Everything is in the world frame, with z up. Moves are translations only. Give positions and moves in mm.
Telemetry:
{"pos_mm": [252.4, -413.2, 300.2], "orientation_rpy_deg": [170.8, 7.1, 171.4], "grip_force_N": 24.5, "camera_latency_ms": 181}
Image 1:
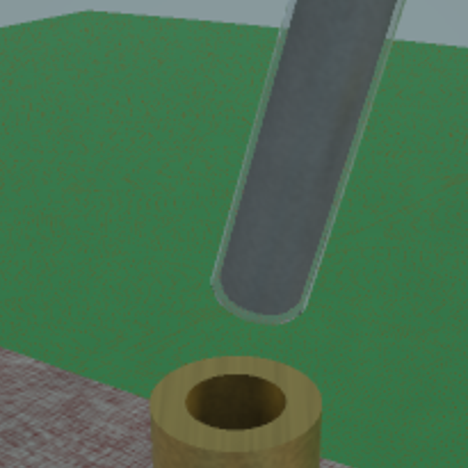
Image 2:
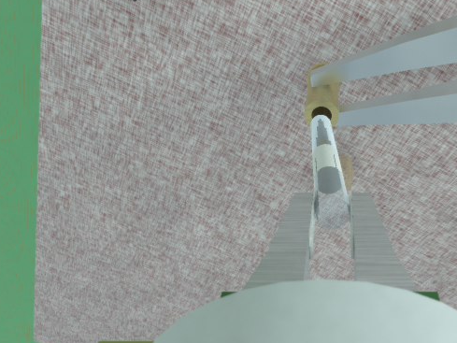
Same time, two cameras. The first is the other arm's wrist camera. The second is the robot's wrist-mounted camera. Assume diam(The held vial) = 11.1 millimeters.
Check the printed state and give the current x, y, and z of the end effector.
[252.4, -413.2, 300.2]
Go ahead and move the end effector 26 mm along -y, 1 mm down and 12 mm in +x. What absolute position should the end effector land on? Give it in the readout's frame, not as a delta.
[264.4, -439.2, 299.2]
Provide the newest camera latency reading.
181 ms
